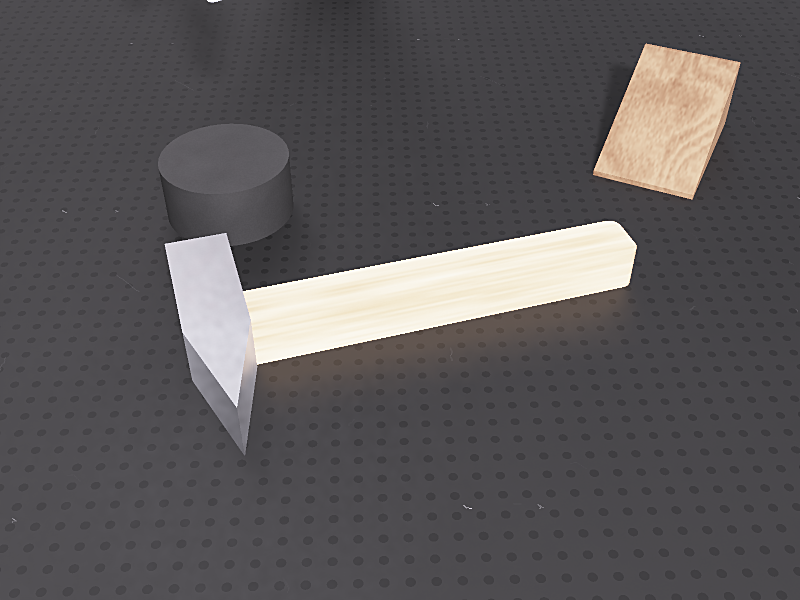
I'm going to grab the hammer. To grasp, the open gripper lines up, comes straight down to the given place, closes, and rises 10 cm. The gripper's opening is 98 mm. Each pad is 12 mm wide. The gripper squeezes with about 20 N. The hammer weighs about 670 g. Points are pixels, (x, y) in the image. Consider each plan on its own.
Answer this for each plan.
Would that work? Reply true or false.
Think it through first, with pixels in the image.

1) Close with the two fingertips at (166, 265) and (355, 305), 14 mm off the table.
Way in: a finger hits the hammer at (377, 303).
Answer: false

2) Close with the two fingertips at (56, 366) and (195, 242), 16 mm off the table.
Way in: clear.
The fingers overlap it by 13 mm from their tips.
They only catch its edge, so the first finger pushes it aside.
Answer: false
